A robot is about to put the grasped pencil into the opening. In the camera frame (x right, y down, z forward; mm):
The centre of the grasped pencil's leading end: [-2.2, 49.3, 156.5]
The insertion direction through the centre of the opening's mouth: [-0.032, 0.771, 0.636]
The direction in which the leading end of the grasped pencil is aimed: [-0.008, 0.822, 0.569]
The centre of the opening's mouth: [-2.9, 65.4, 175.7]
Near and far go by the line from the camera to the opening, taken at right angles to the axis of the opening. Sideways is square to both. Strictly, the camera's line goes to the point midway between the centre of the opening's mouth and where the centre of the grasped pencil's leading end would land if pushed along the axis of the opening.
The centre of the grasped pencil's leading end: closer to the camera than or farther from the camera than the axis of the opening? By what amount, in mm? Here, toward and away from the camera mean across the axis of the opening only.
closer, 4.5 mm
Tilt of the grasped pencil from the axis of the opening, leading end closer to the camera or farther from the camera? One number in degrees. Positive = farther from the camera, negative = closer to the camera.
-5
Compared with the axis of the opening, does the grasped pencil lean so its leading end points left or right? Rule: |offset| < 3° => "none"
none
